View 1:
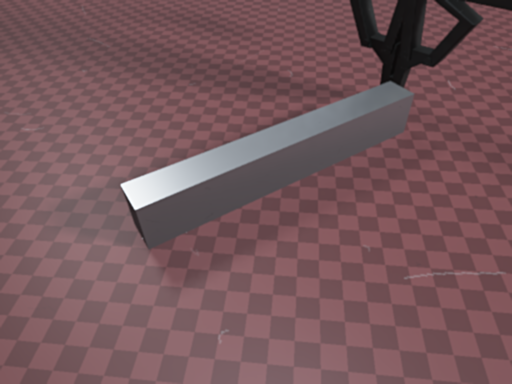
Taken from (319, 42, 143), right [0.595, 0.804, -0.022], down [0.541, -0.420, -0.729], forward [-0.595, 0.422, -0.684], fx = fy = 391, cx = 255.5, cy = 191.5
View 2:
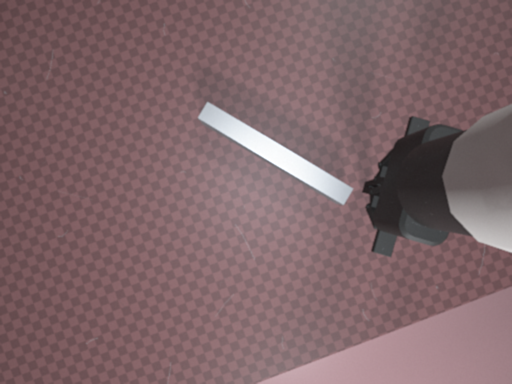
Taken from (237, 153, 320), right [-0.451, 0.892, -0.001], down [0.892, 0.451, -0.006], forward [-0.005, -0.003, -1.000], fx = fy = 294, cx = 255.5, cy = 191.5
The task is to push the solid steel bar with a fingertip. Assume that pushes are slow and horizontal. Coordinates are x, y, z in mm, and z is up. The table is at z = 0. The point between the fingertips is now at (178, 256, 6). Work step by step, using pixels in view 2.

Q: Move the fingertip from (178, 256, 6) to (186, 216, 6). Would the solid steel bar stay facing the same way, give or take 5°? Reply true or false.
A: Center of mass: (274, 155)
Path: (367, 188) to (330, 177)
Looking along the push, its line passes 5 mm left of the center of mass.
The fingertip meets that side 75° from head-on, so it slides along it, and the force ends up near the center of mass.
Answer: true
